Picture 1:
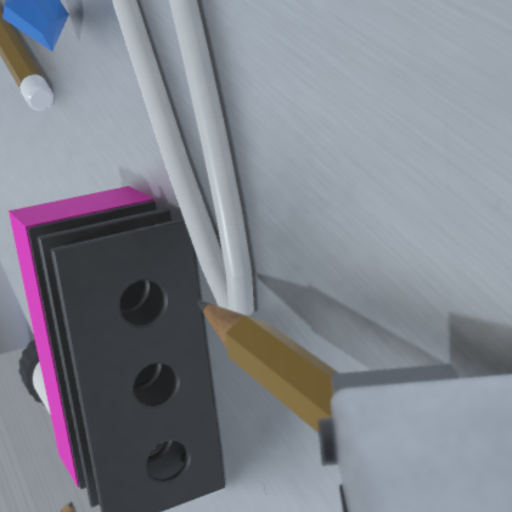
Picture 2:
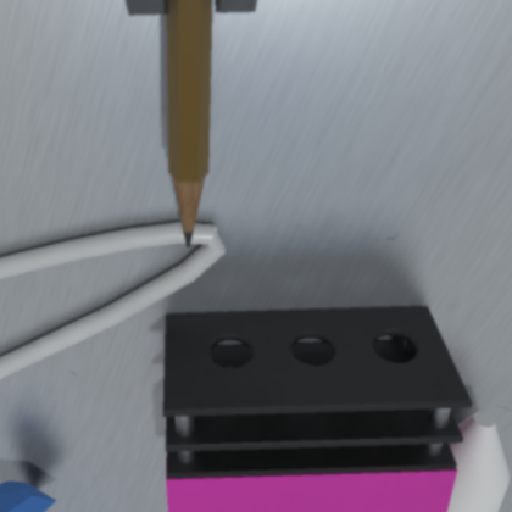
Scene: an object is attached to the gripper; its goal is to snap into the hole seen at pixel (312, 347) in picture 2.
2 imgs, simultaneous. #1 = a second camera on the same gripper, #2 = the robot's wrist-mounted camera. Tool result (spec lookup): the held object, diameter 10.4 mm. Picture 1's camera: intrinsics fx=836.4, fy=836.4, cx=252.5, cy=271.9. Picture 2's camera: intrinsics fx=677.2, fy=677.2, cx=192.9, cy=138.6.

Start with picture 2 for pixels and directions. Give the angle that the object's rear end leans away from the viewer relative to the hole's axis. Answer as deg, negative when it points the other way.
0
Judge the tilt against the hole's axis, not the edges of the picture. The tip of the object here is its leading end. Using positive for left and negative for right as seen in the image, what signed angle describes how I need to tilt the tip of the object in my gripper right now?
-2°
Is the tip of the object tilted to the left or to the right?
The tip is tilted to the left.
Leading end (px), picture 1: (199, 302)
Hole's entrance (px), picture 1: (156, 385)
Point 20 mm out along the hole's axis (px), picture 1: (184, 414)
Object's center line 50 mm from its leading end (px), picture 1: (316, 392)
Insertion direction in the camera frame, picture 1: [-0.45, -0.25, 0.86]
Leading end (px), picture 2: (188, 246)
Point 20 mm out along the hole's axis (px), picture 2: (317, 296)
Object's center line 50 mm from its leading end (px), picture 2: (189, 75)
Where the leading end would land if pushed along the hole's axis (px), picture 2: (191, 348)
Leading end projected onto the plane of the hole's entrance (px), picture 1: (141, 261)
